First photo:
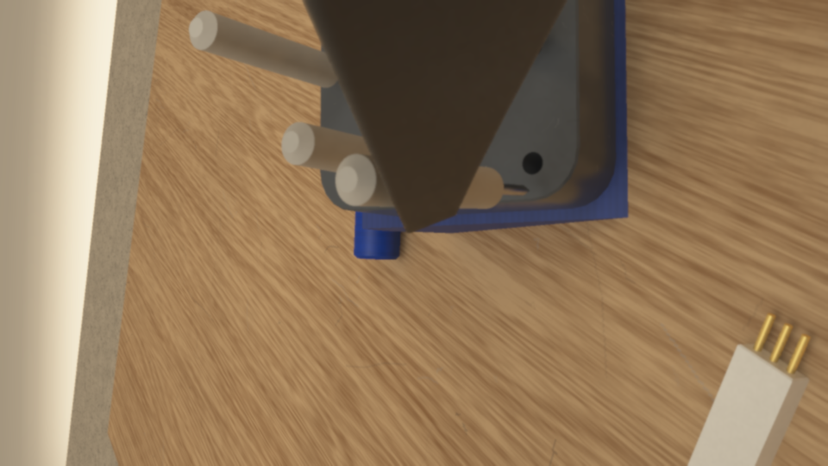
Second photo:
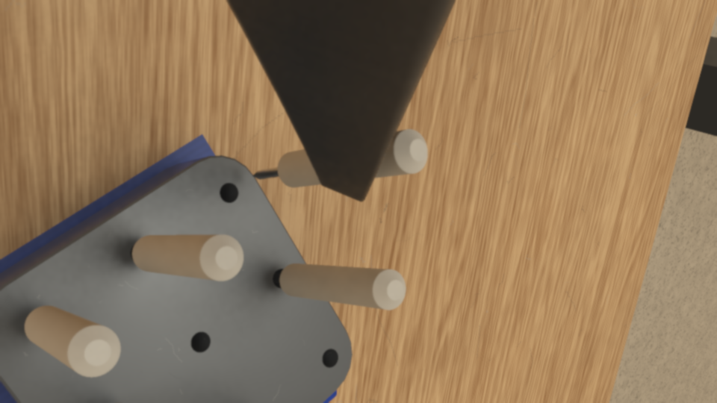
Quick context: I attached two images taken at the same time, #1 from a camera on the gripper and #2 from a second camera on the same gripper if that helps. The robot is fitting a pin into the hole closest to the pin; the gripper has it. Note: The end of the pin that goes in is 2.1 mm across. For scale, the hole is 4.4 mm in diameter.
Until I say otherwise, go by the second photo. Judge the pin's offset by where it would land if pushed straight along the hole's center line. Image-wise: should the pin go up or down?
Down
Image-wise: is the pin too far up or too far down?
Too far up
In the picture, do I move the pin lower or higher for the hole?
Move it lower in the picture.
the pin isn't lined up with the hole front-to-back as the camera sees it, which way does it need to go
forward, toward the camera
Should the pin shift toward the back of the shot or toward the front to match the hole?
Toward the front
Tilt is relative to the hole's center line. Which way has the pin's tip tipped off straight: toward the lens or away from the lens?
Toward the lens, by 4°.
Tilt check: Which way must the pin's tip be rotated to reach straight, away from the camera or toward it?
The tip must be rotated 4° away from the camera.
